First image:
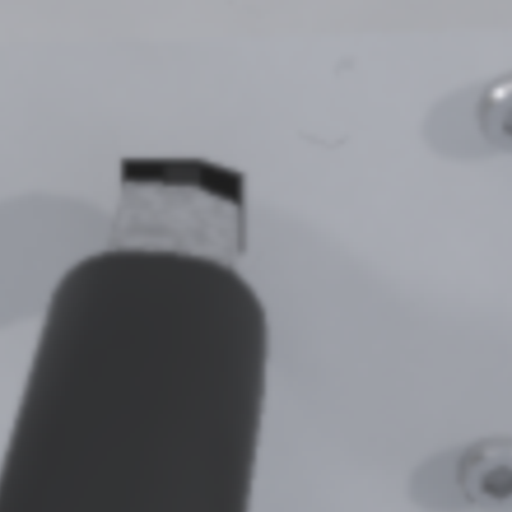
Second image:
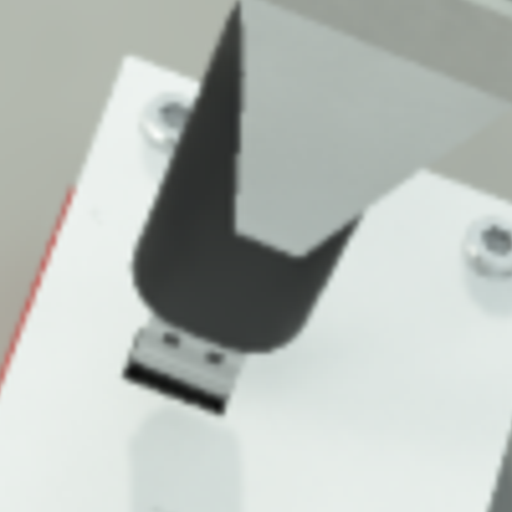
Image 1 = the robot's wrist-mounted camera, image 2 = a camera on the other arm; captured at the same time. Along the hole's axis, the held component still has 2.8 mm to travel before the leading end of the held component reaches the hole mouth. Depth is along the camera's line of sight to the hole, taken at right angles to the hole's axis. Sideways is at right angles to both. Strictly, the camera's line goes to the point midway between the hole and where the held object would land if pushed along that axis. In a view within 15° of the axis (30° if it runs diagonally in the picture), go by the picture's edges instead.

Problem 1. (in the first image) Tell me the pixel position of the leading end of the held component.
(181, 238)
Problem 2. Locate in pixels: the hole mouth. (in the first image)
(183, 215)
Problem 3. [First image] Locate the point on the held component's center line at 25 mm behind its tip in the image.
(128, 484)
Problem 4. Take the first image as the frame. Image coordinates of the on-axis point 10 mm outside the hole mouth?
(189, 302)
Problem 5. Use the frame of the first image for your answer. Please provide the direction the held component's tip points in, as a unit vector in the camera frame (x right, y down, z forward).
[0.15, -0.47, 0.87]
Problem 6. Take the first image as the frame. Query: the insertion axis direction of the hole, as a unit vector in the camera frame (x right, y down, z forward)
[0.00, -0.48, 0.88]
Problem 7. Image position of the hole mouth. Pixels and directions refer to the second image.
(185, 359)
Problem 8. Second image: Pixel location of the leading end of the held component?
(193, 341)
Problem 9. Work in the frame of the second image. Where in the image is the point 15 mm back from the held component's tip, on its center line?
(234, 253)
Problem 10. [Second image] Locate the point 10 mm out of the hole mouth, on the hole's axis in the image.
(217, 287)
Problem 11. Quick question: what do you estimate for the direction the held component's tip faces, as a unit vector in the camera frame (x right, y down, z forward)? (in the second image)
[-0.16, 0.32, 0.93]
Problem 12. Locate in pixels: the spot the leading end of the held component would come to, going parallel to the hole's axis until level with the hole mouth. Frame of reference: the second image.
(184, 361)
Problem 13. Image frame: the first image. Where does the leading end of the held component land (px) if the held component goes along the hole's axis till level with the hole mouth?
(180, 215)
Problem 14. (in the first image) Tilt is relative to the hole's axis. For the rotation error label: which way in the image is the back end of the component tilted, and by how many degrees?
Left, 8°
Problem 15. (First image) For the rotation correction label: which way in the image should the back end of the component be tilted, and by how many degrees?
Right, 8°
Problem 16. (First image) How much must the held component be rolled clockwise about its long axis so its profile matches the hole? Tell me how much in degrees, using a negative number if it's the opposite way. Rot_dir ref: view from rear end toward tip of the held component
-2
